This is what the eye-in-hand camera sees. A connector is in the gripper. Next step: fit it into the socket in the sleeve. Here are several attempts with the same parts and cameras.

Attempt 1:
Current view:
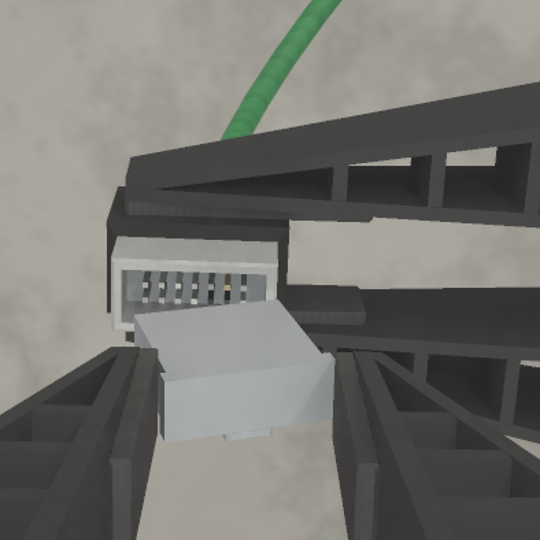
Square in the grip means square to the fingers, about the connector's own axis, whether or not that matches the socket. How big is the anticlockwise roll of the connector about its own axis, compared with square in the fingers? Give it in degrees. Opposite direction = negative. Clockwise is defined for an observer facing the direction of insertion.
0
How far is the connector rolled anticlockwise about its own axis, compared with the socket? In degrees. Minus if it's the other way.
1
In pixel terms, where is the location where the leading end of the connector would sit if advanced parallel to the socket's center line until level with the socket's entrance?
(209,300)
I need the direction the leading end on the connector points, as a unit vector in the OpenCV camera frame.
[-0.33, -0.37, 0.87]

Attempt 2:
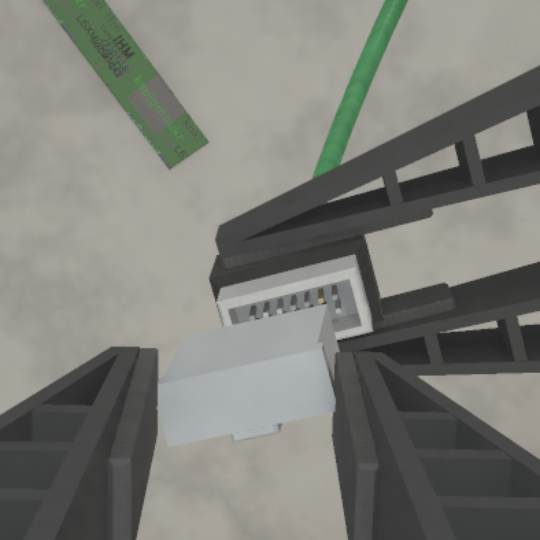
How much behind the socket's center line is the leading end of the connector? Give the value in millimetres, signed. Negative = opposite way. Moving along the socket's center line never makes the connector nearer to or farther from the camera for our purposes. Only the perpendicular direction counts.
-5.2
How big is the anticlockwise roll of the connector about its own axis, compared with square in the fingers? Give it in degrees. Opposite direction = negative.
17
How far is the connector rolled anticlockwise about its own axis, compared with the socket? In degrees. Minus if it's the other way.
0
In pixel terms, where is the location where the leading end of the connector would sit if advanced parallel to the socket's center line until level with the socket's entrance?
(273,278)
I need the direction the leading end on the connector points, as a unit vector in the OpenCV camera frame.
[0.10, -0.26, 0.96]

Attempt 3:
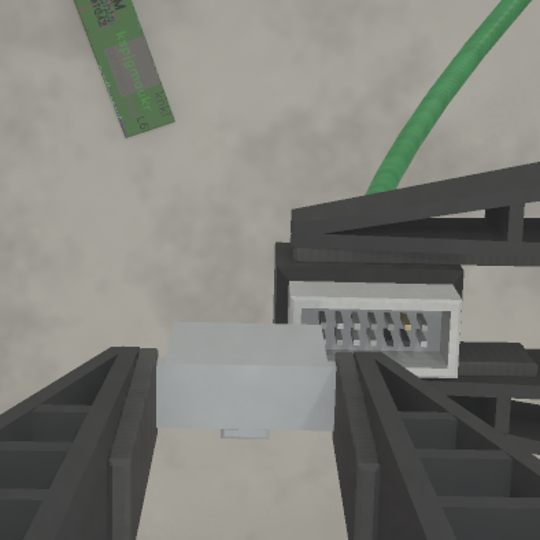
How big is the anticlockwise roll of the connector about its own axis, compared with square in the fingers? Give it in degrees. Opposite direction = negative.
0
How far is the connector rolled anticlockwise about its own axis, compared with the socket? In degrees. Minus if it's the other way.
0
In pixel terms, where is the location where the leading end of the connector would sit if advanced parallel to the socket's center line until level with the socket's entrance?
(247,346)
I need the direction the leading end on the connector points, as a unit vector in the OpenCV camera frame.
[-0.02, -0.23, 0.97]

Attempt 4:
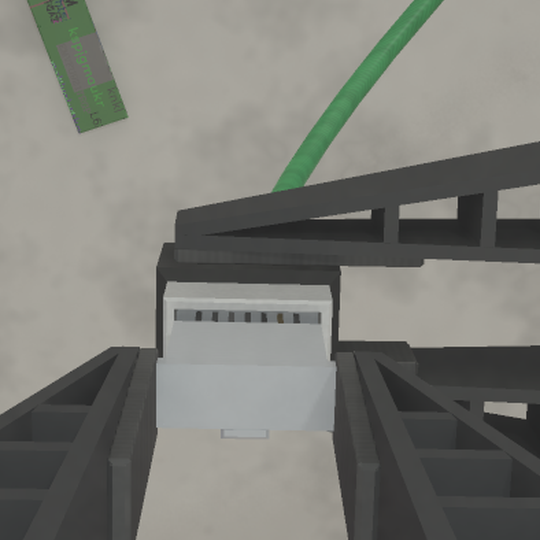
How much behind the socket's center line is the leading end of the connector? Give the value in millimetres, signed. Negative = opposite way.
0.0
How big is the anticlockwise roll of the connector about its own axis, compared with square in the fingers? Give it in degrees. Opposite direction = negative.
0
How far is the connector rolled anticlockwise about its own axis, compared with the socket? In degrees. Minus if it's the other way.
0
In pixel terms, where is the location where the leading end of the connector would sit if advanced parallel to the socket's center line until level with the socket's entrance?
(247,338)
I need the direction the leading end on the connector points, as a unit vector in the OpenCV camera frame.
[-0.02, -0.23, 0.97]
